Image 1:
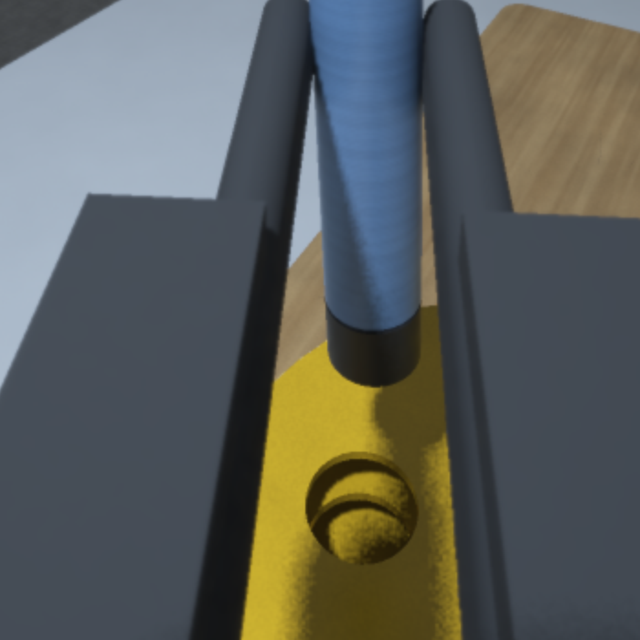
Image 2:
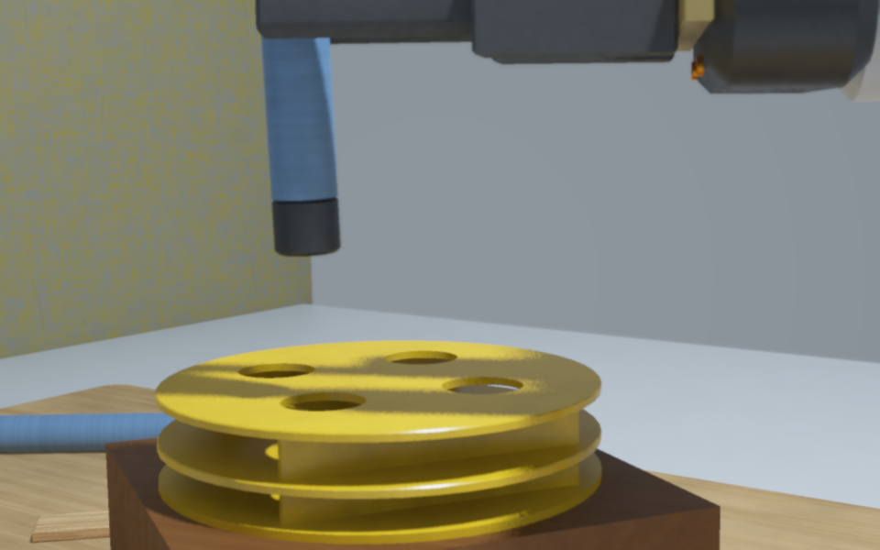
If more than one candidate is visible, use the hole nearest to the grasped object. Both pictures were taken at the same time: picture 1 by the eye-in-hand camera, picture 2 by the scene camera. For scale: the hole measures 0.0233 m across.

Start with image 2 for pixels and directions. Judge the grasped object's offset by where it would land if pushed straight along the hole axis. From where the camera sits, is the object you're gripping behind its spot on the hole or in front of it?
Behind
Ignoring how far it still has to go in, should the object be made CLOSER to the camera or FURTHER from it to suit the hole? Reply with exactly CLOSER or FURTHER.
CLOSER
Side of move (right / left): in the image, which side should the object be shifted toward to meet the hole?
Right
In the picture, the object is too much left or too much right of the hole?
Too much left
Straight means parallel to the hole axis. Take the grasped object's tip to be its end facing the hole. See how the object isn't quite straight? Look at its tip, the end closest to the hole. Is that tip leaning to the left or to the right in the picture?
Right
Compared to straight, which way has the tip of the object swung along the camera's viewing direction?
Away from the camera
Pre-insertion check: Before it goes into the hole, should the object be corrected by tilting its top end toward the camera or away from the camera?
Its top end should be tilted 2.1° away from the camera.
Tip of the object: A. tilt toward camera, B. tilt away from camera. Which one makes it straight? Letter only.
A
